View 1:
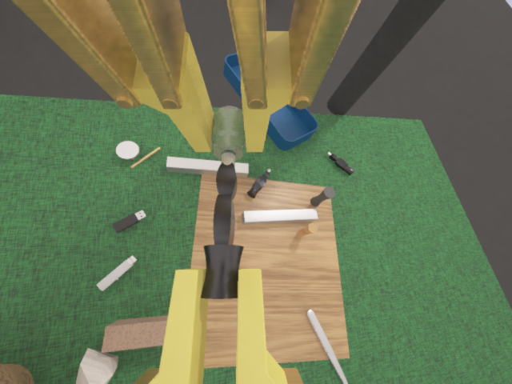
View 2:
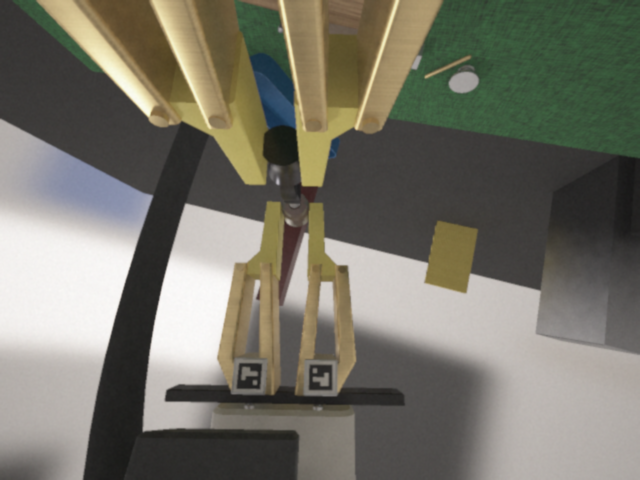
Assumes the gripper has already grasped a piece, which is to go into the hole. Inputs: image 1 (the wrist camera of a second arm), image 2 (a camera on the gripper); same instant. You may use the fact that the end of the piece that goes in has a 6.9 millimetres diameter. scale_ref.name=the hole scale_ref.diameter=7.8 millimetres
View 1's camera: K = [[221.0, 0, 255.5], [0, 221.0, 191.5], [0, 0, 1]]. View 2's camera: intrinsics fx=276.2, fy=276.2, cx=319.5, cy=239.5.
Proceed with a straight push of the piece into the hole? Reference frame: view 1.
Yes. It's lined up and straight, so slide it straight in.
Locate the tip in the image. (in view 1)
x=228, y=155
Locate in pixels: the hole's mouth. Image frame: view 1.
x=228, y=154
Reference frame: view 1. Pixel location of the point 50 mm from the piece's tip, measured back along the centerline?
x=223, y=257
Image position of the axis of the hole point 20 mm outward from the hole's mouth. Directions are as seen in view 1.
x=226, y=190
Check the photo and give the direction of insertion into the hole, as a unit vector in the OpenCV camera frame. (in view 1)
[0.00, -0.94, 0.35]
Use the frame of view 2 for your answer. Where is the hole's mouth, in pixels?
x=294, y=203
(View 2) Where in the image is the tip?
x=294, y=202
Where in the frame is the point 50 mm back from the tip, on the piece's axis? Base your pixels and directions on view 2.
x=286, y=164
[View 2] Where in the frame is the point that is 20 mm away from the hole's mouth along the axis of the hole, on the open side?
x=292, y=191
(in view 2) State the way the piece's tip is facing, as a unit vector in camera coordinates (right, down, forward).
[-0.02, 0.21, 0.98]
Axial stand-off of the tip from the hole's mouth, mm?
1 mm
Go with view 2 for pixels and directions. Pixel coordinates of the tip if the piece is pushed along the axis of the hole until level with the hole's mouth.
x=294, y=203
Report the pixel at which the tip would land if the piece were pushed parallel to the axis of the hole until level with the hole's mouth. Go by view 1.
x=228, y=154
